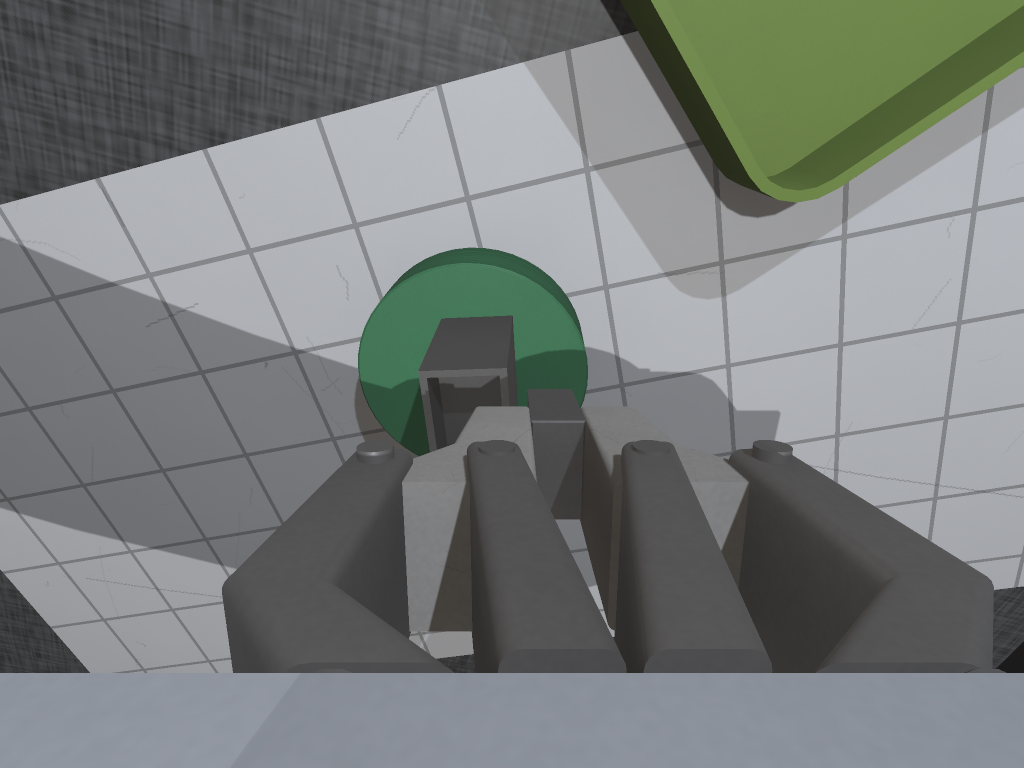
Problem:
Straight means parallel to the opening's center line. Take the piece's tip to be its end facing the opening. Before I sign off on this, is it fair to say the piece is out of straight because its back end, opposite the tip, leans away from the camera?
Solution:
No
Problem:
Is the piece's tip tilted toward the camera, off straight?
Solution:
No.
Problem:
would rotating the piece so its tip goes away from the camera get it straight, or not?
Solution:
no
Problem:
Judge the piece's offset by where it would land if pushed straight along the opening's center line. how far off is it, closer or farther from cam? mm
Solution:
closer, 4.5 mm
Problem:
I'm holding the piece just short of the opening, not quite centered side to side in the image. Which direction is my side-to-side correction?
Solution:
Leftward.
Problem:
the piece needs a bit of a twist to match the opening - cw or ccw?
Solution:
ccw
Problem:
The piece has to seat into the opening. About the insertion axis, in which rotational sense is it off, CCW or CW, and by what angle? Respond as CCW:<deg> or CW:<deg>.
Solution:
CW:3
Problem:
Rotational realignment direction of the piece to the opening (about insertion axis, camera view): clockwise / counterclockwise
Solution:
counterclockwise
